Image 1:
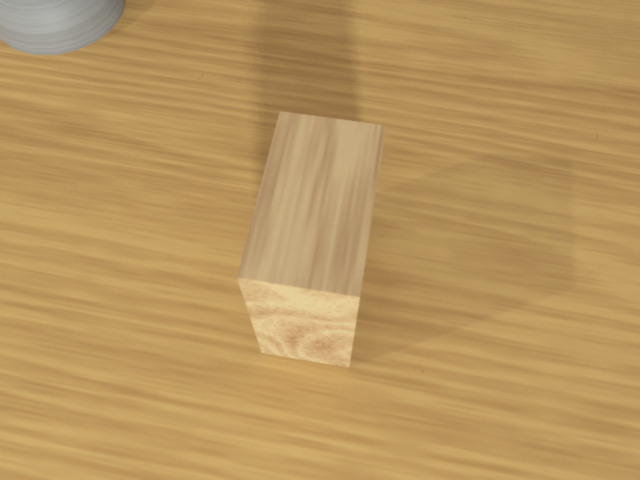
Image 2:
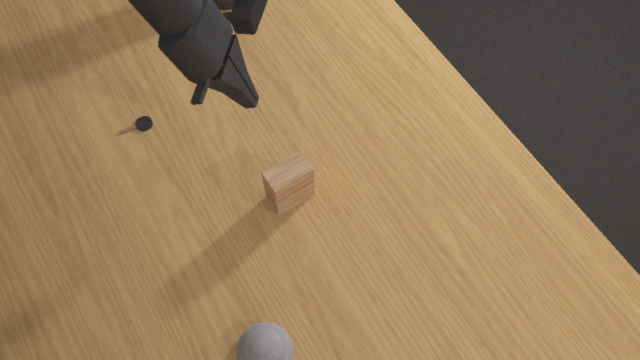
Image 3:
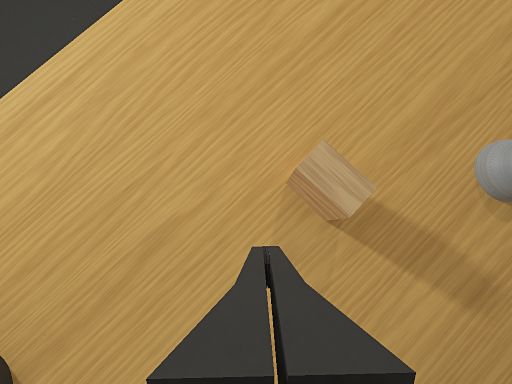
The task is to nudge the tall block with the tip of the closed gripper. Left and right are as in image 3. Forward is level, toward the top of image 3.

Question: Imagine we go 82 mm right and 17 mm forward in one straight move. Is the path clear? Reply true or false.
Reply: true
